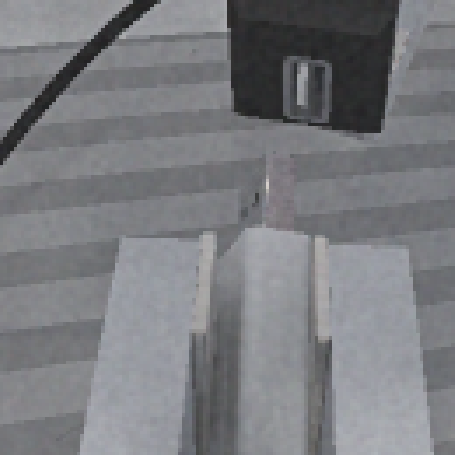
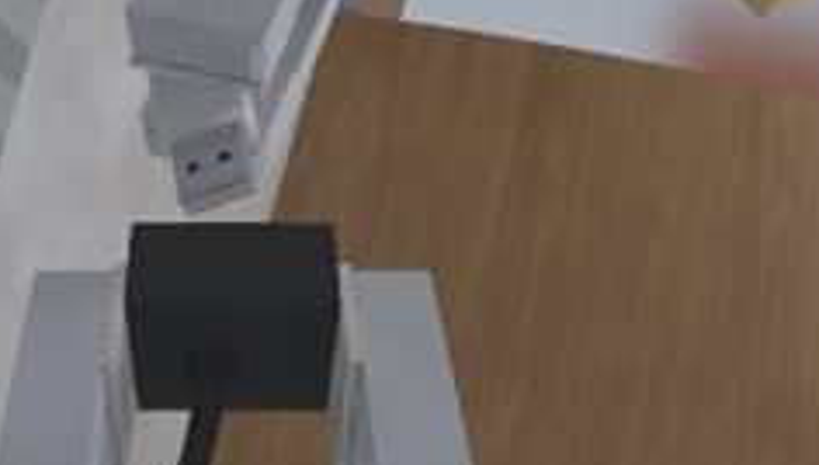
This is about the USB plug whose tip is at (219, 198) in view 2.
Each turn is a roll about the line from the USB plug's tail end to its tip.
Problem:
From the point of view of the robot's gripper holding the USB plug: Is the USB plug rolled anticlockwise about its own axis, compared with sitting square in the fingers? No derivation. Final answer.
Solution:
No
